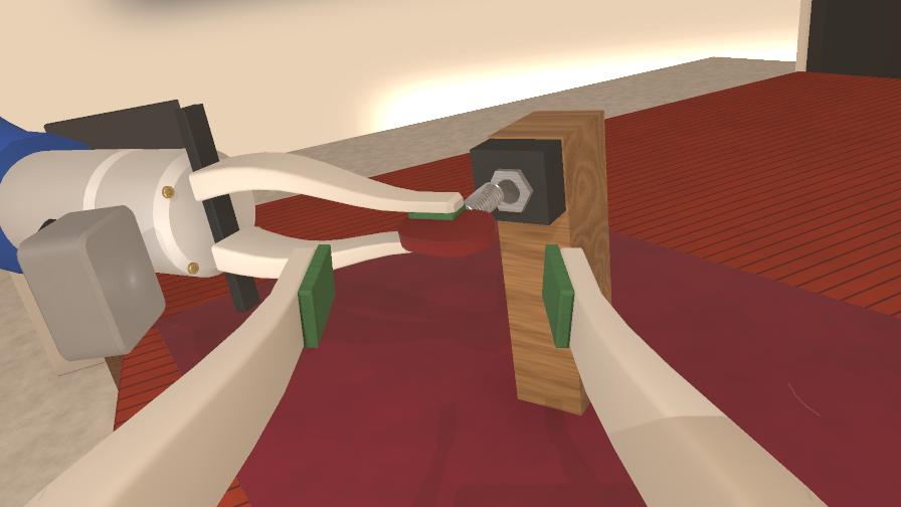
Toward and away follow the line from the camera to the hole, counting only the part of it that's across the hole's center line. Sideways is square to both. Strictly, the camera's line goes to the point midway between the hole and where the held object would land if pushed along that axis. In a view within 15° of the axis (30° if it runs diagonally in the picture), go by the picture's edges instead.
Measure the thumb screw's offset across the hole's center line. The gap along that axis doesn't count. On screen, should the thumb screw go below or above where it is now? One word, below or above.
below
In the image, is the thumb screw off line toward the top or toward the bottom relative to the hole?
Toward the top
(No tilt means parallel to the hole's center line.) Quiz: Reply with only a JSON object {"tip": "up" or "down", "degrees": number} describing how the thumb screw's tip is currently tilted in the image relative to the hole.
{"tip": "up", "degrees": 3}
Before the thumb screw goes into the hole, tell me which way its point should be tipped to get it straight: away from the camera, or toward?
Away
